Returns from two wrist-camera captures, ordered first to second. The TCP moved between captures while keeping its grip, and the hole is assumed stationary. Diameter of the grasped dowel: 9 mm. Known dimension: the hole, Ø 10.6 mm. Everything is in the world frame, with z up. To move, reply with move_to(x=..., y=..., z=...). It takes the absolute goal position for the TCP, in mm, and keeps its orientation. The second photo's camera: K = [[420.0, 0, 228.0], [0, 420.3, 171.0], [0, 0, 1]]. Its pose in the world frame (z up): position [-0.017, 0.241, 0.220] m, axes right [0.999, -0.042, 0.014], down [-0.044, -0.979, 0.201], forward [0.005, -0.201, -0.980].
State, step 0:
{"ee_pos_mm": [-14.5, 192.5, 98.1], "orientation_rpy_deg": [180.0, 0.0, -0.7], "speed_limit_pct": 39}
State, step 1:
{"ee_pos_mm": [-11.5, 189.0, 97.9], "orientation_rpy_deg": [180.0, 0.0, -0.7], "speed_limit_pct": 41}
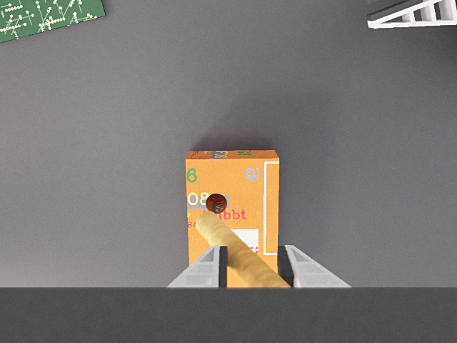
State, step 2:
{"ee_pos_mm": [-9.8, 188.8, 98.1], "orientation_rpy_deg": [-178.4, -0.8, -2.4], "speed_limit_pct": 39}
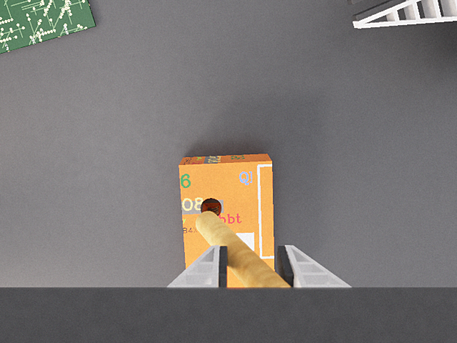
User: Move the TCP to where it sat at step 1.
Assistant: move_to(x=-11.5, y=189.0, z=97.9)
